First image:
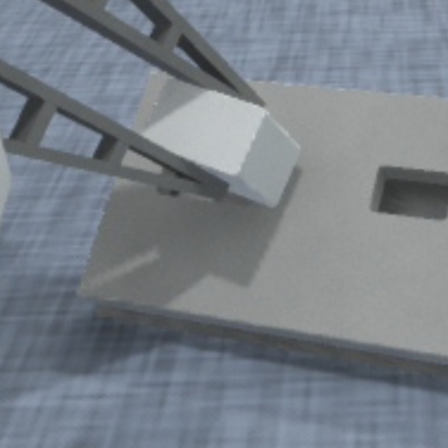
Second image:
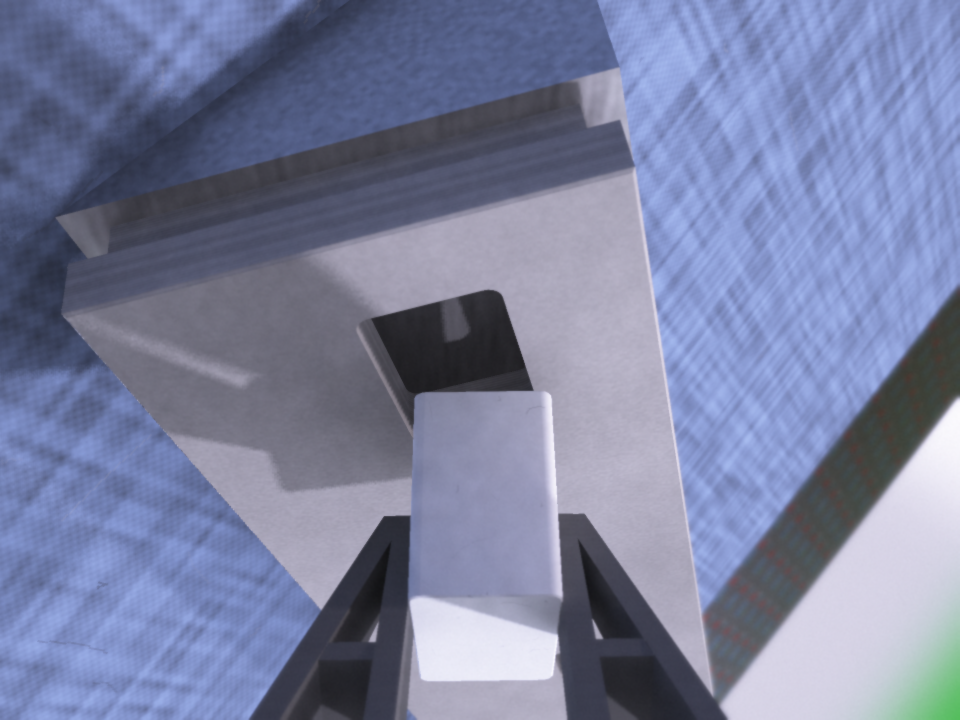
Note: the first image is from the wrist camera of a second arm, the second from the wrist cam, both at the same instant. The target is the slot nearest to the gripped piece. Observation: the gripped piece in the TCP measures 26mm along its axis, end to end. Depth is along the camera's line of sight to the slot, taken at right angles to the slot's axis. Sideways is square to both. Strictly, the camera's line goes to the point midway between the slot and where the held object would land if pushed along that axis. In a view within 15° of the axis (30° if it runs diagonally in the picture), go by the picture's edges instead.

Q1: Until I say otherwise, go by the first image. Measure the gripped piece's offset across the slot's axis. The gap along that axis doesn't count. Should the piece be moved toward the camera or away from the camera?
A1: away from the camera
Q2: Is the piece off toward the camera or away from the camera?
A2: toward the camera
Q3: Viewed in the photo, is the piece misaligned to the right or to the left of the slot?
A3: Right
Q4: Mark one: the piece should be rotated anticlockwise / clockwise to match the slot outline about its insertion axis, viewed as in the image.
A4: anticlockwise
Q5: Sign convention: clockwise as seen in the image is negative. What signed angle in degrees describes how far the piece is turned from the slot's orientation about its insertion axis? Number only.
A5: -12.2
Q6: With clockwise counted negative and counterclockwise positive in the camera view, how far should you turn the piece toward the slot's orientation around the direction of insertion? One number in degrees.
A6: +12.2°
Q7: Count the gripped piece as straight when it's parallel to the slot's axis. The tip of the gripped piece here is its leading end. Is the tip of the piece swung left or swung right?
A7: It's swung right.
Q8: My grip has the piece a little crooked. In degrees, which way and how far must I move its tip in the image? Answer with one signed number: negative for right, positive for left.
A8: 5.4°
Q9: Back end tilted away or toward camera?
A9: toward
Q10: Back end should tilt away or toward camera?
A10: away
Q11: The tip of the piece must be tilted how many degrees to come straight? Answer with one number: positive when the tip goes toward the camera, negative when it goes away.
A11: +4.7°
